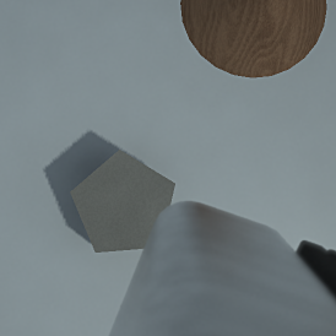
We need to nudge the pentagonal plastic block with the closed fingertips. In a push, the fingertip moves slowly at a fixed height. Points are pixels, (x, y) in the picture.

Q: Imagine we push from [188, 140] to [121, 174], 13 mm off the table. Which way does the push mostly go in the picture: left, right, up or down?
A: left

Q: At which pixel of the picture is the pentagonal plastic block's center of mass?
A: [122, 203]

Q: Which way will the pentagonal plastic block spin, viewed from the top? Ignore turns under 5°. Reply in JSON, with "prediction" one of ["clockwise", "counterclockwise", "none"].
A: {"prediction": "counterclockwise"}
